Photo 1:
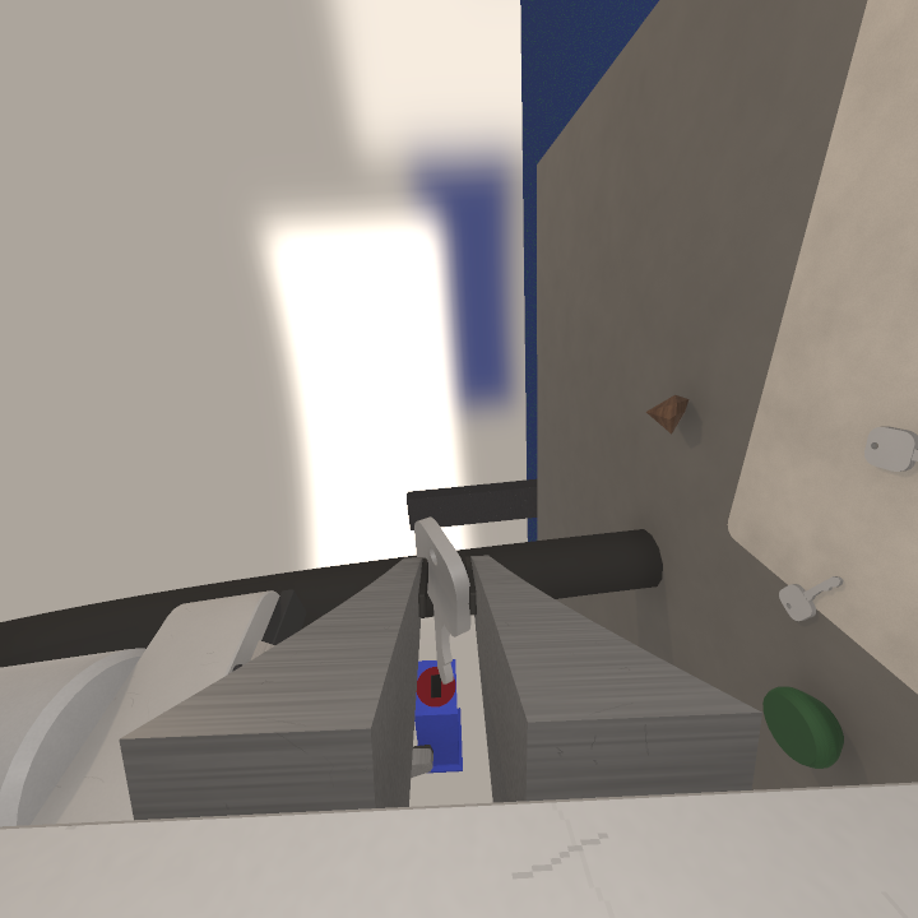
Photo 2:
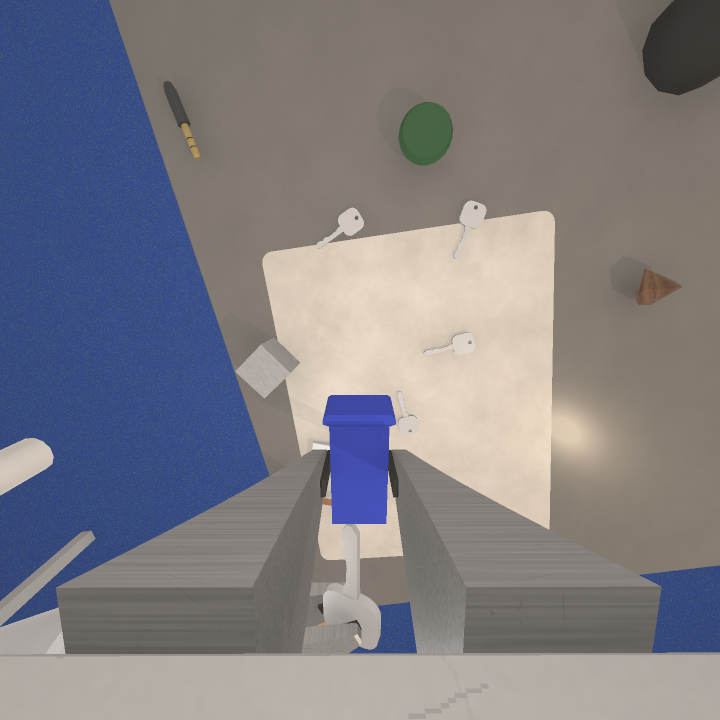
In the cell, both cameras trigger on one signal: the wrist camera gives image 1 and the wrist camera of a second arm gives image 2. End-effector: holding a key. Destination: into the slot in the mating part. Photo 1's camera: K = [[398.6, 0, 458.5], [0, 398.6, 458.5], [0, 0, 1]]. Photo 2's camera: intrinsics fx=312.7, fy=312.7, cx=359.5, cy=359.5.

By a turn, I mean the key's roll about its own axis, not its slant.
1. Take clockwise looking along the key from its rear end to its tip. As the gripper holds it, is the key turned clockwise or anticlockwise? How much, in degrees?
anticlockwise, 25 deg
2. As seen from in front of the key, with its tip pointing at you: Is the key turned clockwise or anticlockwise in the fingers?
clockwise
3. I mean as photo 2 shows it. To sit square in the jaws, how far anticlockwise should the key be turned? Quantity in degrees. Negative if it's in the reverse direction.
25
